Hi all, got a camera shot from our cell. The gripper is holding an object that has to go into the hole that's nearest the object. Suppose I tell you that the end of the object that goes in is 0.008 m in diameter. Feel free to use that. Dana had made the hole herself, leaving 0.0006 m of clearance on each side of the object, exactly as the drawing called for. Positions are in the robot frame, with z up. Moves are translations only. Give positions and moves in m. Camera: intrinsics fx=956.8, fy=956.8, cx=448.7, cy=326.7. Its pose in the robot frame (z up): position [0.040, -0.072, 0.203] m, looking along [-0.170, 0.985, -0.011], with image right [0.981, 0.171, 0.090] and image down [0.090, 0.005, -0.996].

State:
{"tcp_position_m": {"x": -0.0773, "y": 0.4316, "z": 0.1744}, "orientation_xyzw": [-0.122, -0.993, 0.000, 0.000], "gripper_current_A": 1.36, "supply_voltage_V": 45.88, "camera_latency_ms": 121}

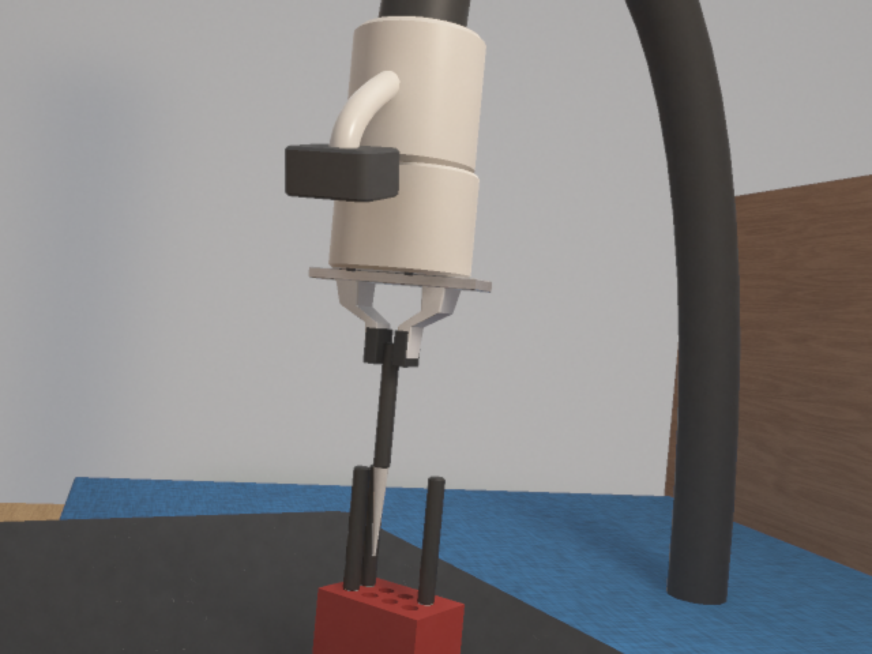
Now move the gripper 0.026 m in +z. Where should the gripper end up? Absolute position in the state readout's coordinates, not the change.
{"x": -0.0773, "y": 0.4316, "z": 0.2004}

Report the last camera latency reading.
121 ms
